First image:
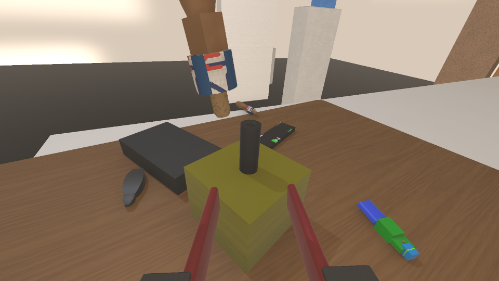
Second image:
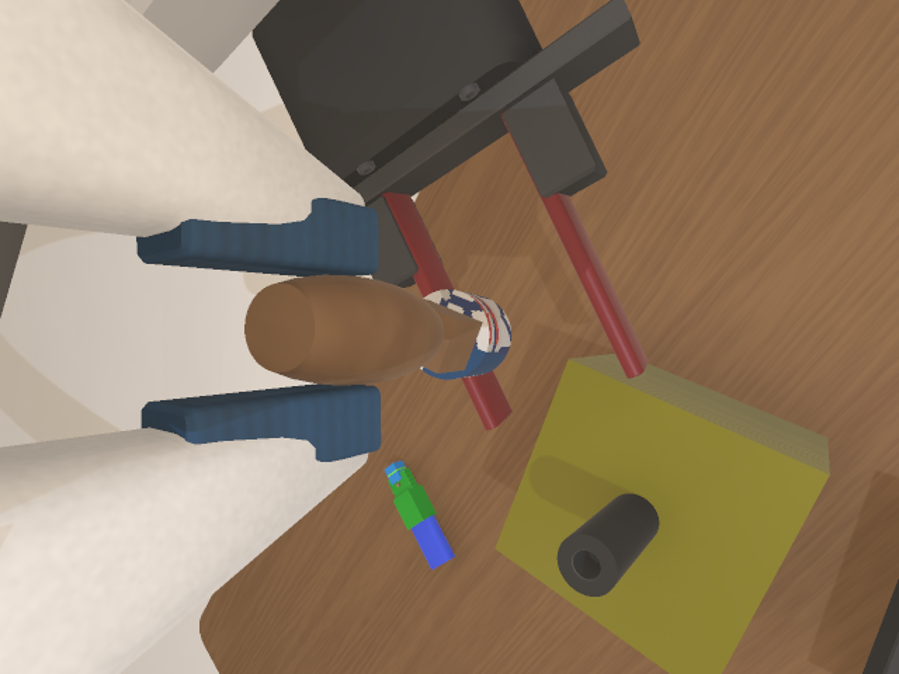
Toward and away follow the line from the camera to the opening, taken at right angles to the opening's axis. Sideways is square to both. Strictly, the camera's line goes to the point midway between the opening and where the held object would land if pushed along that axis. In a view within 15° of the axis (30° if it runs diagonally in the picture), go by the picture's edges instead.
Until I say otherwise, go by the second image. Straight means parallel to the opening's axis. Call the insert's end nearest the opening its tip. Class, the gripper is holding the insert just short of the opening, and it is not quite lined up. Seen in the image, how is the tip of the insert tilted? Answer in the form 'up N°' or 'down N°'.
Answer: up 4°
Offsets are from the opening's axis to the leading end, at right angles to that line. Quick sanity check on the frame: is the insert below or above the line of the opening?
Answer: Above
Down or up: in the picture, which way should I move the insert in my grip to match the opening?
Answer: down
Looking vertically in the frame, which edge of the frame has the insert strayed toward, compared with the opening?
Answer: The top edge
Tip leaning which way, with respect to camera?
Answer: Away from the camera.
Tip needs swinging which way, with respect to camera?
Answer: Toward the camera.
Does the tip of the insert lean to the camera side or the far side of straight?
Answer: It leans to the far side, by 10°.
